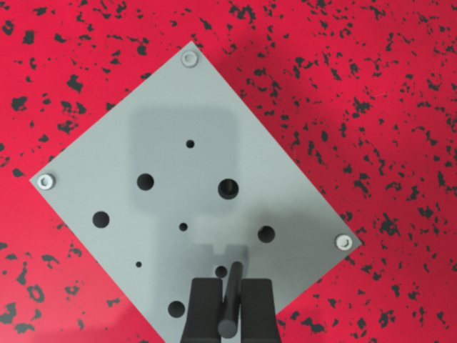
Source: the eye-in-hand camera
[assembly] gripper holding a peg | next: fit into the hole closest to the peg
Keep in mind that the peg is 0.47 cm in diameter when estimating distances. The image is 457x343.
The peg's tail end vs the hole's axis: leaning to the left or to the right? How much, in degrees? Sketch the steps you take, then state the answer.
Tip at (237, 267)
30 mm back along its center line: (232, 297)
If it were straight, that would be at (237, 299)
The difference has a component of 4.9 px to the left
At about 3.47 px/mm, that's 4.9 / 3.47 = 1.4 mm
Its tail end leans asin(1.4 / 30) = 3° that way, so its tip points to the right
Answer: 3° left
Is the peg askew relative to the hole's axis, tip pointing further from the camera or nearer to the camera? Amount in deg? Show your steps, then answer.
If it were straight, the peg would be seen about 17° from end-on
It's seen about 17° from end-on
Its tail end leans 17 - 17 = 0°
Answer: 0°
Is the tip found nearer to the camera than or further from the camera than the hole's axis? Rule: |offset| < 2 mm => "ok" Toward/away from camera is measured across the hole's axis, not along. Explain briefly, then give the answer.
Tip at (237, 267), hole at (221, 272)
Gap along the axis ≈ 8.2 mm
Pushed straight in, it lands at (237, 261)
Its miss has a component of 12.3 px nearer to the camera
Scale that way ≈ 2.45 px/mm
Offset = 12.3 / 2.45 = 5.0 mm
Answer: Nearer
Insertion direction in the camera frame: [0.02, -0.01, 1.00]
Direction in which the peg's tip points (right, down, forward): [0.06, 0.00, 1.00]
